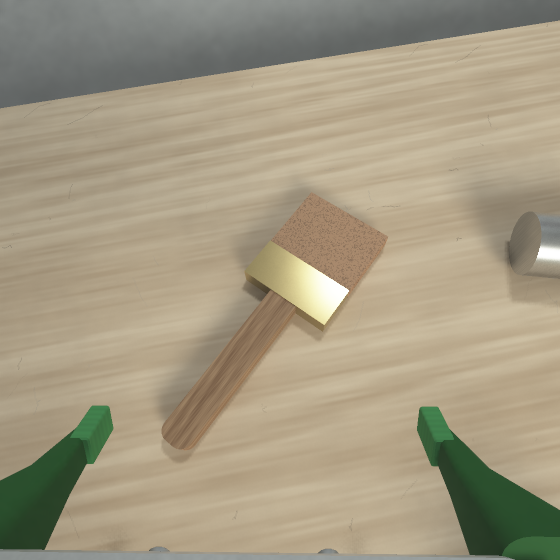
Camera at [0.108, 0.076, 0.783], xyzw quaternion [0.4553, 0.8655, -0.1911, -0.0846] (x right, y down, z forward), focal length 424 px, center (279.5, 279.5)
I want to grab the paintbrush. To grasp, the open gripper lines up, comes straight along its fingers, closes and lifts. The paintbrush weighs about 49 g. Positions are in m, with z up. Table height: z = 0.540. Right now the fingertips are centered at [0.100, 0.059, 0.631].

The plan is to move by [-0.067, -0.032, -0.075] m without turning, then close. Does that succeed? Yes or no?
No

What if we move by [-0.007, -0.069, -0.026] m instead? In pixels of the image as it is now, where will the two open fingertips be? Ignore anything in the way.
[35, 319] and [269, 318]

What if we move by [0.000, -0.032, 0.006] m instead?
[39, 360] and [338, 360]

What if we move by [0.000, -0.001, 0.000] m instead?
[110, 416] and [416, 417]

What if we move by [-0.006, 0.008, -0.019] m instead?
[156, 421] and [431, 422]

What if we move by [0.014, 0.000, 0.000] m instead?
[83, 452] and [398, 454]

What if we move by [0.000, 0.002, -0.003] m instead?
[120, 422] and [421, 423]
